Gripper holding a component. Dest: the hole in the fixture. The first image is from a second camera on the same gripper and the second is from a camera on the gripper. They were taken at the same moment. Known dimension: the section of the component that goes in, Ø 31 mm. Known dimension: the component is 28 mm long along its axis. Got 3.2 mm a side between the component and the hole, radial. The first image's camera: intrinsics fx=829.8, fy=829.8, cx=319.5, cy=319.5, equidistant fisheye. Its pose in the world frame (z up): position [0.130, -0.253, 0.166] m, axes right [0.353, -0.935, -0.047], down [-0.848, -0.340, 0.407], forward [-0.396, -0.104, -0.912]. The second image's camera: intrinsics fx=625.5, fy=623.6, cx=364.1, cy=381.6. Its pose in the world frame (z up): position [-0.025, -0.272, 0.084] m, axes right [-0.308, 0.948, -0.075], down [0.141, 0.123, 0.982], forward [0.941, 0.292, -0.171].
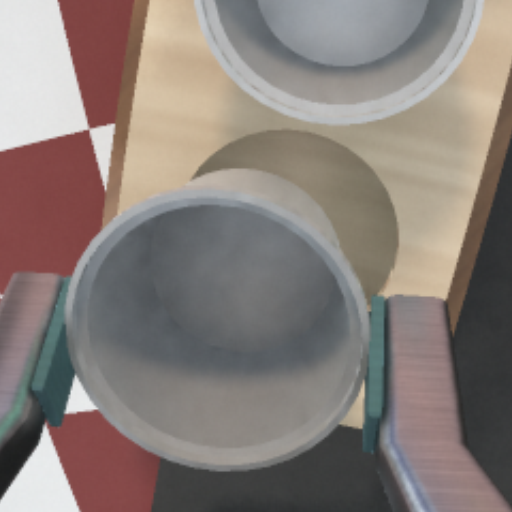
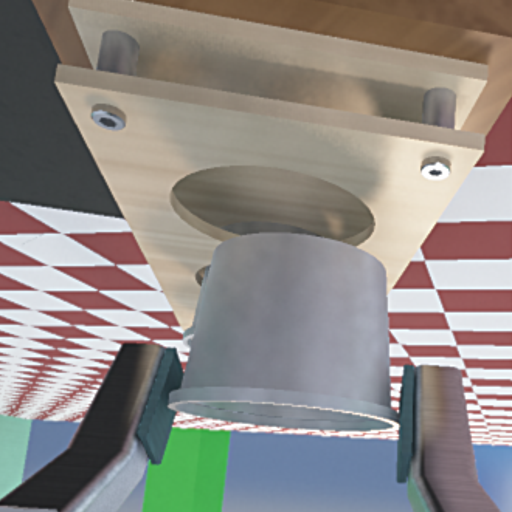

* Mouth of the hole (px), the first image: (285, 240)
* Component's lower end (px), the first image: (242, 265)
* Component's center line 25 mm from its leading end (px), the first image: (216, 332)
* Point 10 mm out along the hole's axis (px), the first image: (280, 261)
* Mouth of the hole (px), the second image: (274, 217)
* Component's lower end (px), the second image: (300, 267)
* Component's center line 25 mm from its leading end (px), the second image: (287, 404)
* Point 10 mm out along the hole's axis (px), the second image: (269, 268)
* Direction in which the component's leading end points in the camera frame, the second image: [0.07, -0.98, 0.17]
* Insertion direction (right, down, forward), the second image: [0.07, -0.98, 0.17]
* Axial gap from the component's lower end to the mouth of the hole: 10 mm
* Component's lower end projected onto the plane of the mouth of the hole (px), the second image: (305, 217)
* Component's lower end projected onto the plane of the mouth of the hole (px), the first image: (250, 244)
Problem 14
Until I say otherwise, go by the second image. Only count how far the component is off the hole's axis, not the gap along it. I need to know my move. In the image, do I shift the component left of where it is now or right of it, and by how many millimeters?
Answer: Left of it, 6 mm
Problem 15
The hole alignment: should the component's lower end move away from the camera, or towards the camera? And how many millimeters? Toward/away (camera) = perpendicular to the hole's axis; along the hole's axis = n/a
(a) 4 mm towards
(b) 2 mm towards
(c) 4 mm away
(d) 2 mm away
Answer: d
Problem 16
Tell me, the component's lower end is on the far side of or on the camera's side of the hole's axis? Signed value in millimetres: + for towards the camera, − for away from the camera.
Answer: 2
